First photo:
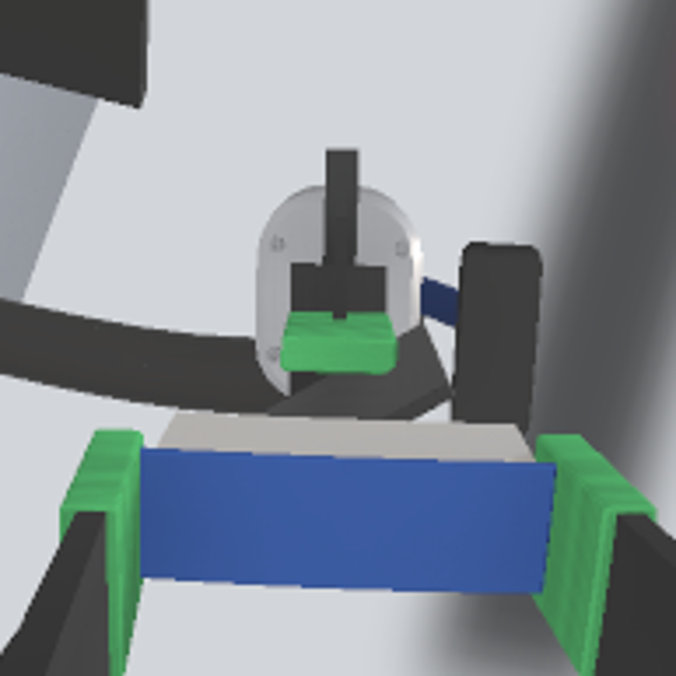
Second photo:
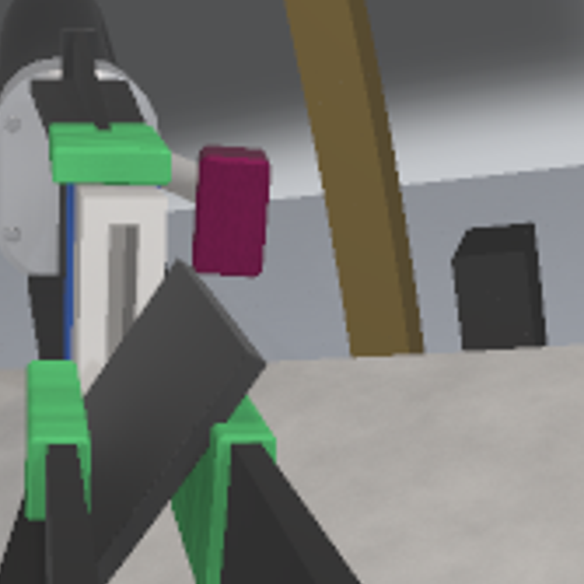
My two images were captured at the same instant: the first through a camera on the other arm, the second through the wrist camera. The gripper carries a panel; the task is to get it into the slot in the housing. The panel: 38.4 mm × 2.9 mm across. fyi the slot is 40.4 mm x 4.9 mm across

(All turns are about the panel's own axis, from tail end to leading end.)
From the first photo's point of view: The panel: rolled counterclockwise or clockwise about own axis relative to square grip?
counterclockwise
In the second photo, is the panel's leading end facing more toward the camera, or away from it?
away
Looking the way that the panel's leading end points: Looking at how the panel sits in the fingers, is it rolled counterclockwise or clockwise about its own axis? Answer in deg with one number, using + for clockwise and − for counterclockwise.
32
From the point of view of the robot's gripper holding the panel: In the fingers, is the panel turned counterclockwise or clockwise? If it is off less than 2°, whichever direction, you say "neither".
clockwise
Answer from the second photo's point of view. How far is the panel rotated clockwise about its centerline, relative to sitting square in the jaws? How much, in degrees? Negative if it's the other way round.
32
